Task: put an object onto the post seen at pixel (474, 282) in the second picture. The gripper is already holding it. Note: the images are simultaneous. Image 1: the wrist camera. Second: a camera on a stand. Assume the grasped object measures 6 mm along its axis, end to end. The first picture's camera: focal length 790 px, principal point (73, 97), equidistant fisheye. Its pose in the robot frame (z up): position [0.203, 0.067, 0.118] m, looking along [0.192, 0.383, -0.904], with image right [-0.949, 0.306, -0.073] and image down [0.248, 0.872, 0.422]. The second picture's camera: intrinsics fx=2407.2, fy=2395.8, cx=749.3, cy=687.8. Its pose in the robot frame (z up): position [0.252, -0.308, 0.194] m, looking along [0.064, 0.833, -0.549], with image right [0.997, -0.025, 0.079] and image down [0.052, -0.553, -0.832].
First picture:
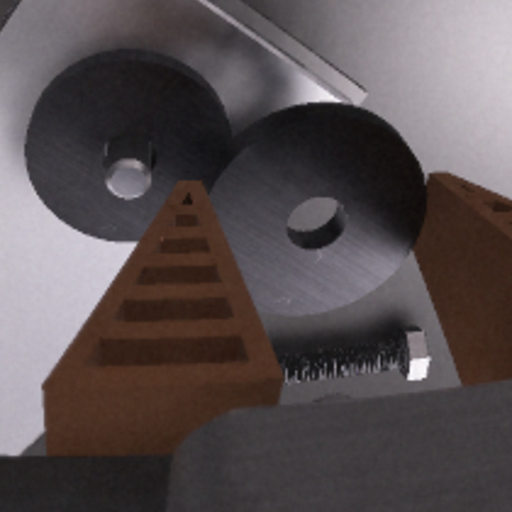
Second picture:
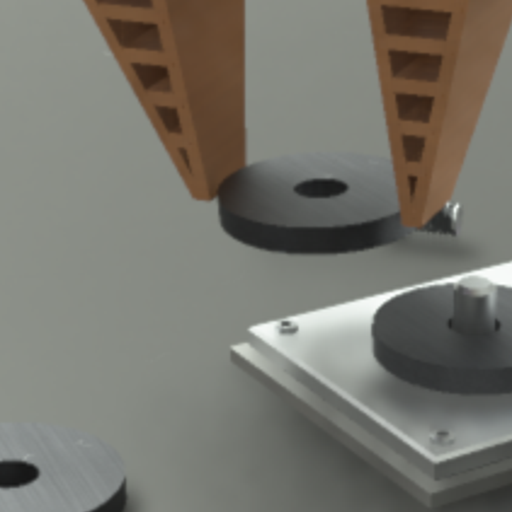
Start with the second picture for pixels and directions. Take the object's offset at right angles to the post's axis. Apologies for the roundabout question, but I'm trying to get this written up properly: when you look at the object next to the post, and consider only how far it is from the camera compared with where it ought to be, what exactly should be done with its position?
Move it closer to the camera

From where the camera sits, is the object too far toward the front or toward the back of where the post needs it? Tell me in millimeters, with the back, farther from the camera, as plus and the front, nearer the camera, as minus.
+11.8 mm

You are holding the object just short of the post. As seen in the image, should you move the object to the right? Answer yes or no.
Yes

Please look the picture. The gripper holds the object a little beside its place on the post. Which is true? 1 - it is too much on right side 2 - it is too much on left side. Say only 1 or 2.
2

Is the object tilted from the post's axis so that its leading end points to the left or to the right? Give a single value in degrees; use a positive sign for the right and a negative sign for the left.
3

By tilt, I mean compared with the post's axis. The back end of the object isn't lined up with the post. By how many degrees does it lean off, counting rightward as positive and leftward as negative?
-3°
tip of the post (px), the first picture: (128, 181)
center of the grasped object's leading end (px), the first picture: (309, 205)
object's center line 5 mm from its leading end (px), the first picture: (315, 221)
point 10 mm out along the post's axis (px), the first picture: (127, 211)
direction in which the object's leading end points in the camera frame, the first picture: [0.01, -0.42, 0.91]
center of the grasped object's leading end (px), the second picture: (323, 216)
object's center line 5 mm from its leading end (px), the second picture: (321, 192)
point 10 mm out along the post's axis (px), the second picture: (475, 235)
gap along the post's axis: 8.3 mm
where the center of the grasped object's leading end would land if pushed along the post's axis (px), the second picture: (324, 254)
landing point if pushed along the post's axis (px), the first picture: (300, 181)

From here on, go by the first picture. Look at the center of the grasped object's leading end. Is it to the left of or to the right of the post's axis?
right

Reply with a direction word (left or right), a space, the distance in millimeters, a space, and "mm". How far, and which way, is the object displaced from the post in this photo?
right 31.6 mm
